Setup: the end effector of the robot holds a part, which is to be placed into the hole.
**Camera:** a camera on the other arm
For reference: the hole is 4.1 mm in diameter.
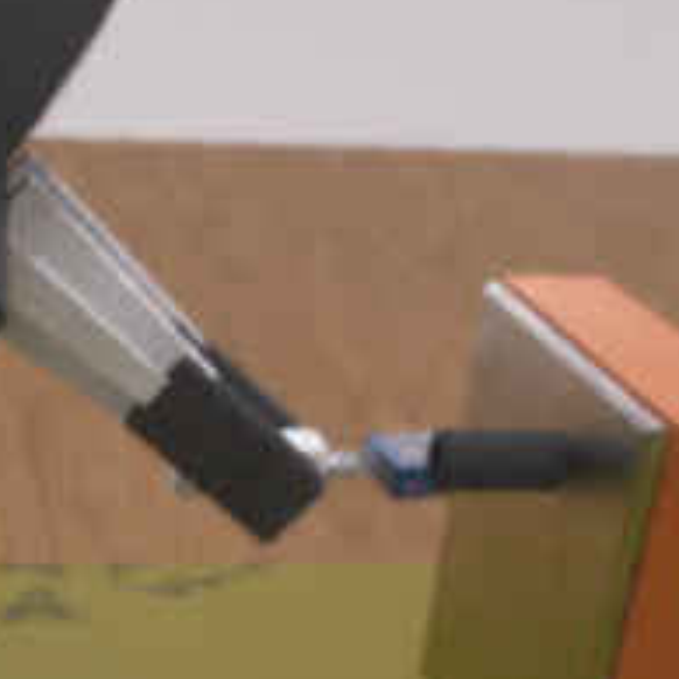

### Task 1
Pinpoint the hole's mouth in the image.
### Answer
(435, 460)

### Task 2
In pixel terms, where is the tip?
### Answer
(355, 466)

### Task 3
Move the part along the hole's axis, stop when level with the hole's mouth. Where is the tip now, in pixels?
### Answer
(434, 467)

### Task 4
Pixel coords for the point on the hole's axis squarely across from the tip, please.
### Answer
(356, 459)

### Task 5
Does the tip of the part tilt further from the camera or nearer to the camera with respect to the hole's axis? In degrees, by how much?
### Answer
Can't tell exactly from this view: probably between 5 degrees nearer and 30 degrees further. I'd look again from closer, or from another side.
